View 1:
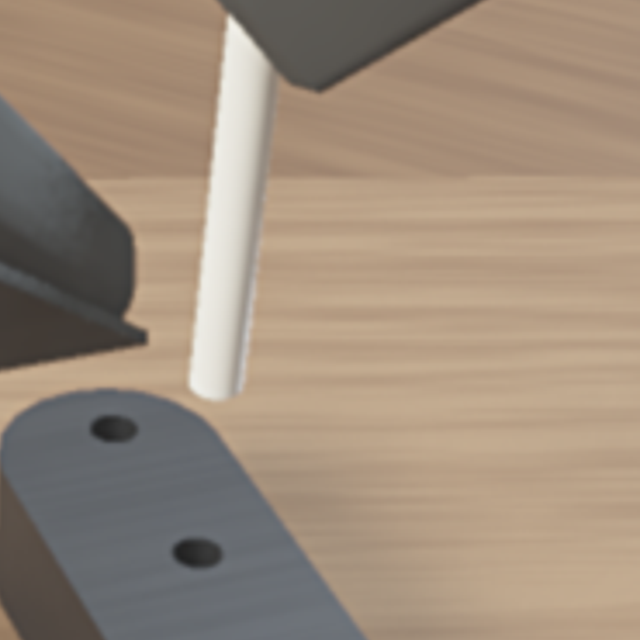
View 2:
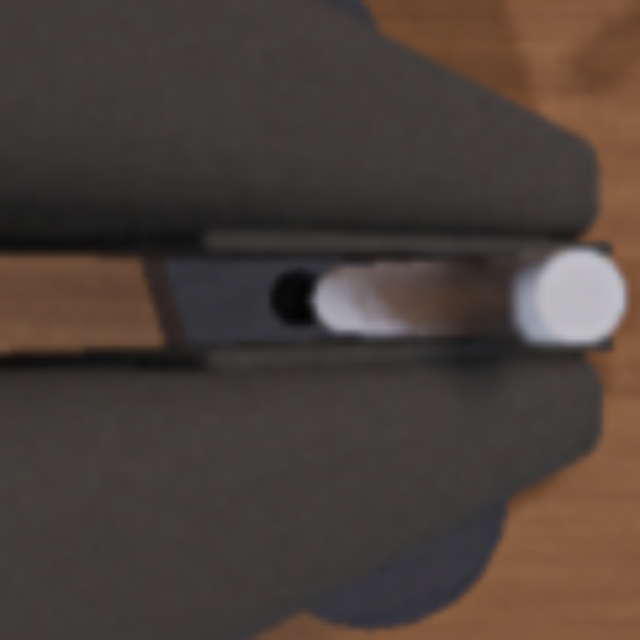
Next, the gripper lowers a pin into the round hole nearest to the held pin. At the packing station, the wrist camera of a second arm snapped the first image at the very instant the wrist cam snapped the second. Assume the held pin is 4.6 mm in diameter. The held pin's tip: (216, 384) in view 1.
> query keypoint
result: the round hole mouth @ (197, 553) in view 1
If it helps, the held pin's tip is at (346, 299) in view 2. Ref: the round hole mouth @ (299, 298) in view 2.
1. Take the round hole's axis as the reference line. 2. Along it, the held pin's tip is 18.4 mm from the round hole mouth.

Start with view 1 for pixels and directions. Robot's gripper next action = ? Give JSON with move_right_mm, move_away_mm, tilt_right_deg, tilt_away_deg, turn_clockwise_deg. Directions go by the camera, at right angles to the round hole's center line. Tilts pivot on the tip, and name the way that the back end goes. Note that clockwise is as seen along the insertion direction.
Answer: {"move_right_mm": 0.0, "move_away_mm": 0.0, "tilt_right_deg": 0, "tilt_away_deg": 0, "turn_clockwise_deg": 0}
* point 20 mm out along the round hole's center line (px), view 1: (218, 369)
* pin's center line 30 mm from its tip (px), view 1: (253, 62)
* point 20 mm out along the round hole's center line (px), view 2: (350, 299)
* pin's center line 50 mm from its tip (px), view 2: (539, 297)
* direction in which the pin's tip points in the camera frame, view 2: [-0.23, 0.00, 0.97]
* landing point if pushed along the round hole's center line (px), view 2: (299, 298)
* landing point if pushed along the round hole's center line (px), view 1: (197, 553)
